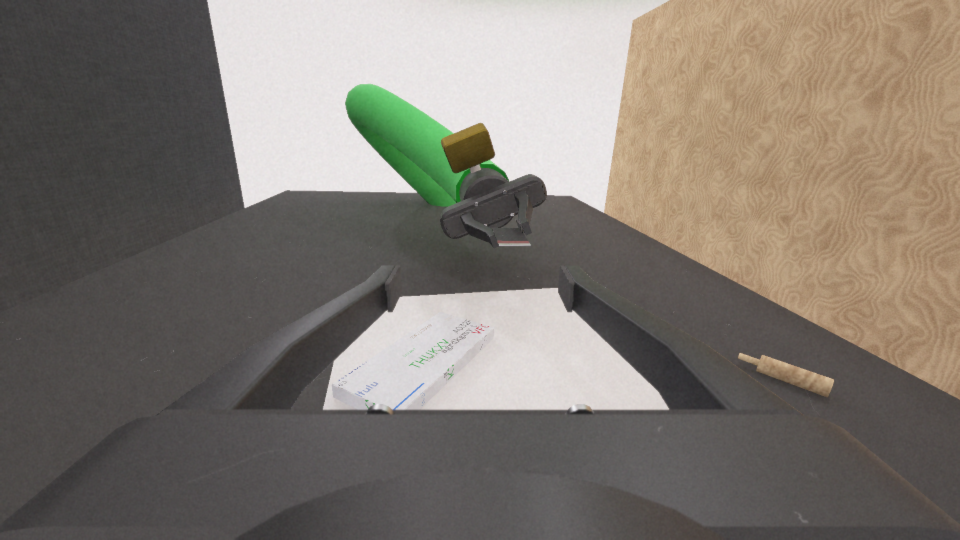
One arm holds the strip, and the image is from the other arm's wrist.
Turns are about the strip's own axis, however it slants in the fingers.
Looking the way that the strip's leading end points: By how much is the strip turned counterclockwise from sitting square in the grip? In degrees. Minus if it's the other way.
23.3

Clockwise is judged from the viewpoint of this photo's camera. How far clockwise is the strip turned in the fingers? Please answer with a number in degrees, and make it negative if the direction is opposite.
23.3
